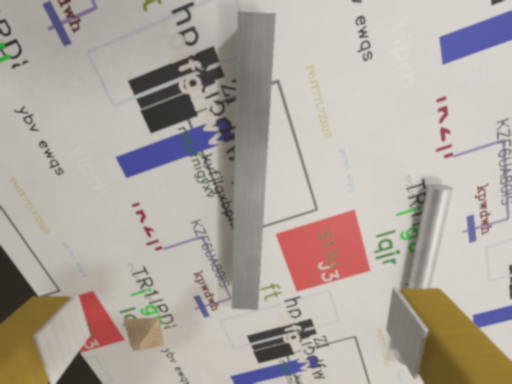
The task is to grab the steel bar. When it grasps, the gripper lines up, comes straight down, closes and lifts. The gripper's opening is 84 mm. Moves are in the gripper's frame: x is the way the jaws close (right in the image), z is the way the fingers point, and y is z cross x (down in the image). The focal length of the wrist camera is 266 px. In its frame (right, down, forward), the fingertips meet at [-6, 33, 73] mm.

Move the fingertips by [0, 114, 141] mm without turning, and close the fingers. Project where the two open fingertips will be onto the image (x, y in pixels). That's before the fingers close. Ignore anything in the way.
[208, 298] and [300, 296]

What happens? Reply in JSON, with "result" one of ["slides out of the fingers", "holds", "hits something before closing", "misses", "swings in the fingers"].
{"result": "swings in the fingers"}

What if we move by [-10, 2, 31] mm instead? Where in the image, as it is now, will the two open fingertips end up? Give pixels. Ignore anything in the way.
[110, 260] and [324, 255]

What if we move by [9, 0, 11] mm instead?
[133, 287] and [399, 281]
